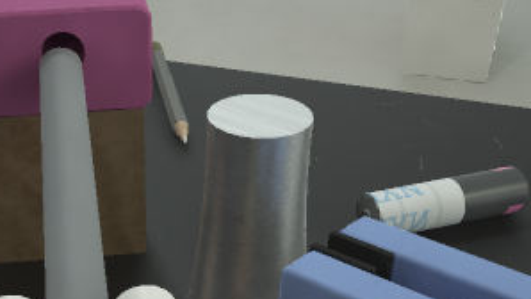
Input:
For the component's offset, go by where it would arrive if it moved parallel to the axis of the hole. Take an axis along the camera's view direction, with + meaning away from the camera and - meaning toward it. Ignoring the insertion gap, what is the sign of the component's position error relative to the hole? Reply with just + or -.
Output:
+
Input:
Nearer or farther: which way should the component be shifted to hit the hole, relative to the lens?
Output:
Nearer
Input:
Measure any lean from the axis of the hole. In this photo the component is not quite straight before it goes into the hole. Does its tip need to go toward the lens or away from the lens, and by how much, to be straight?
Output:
Away from the lens, 6°
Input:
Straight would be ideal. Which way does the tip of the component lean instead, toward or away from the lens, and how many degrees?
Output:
Toward the lens, 6°
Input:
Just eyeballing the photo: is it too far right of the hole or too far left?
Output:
It's too far left.
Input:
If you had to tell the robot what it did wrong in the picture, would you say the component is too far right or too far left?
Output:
I'd say it's too far left.
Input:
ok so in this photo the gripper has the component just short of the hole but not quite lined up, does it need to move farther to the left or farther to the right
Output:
farther to the right
